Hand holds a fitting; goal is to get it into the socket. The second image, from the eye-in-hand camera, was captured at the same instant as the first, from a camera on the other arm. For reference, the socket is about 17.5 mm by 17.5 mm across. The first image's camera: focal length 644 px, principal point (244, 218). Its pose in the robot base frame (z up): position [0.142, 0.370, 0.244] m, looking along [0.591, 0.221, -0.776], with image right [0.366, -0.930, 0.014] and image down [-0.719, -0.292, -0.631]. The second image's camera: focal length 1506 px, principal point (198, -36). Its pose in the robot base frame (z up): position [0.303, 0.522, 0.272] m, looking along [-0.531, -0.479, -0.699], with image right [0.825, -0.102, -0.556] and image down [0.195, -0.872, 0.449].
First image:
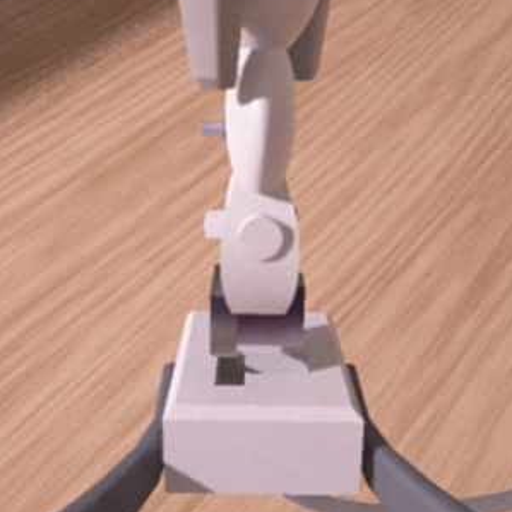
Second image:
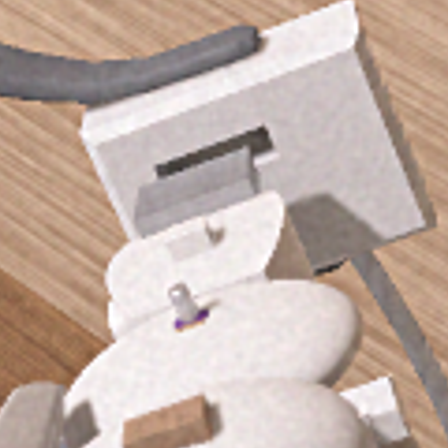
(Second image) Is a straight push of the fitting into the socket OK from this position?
Not yet. Shift the fitting 2 mm to the right. Then slide it straight in.
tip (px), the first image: (257, 337)
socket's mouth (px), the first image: (262, 362)
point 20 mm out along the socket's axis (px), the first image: (264, 263)
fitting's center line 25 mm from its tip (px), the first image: (259, 206)
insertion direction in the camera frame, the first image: [-0.01, 0.97, 0.26]
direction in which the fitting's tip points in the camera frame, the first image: [-0.01, 0.96, 0.26]
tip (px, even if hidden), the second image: (215, 214)
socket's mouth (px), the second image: (231, 197)
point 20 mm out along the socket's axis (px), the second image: (231, 261)
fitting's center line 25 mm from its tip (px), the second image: (212, 302)
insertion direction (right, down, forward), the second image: [0.02, -0.28, 0.96]
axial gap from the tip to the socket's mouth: 6 mm
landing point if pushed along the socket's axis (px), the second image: (215, 195)
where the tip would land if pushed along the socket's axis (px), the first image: (256, 367)
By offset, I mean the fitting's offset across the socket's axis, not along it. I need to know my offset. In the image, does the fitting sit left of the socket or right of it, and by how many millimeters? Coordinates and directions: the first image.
Left of it, 1 mm
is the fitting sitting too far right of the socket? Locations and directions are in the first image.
no
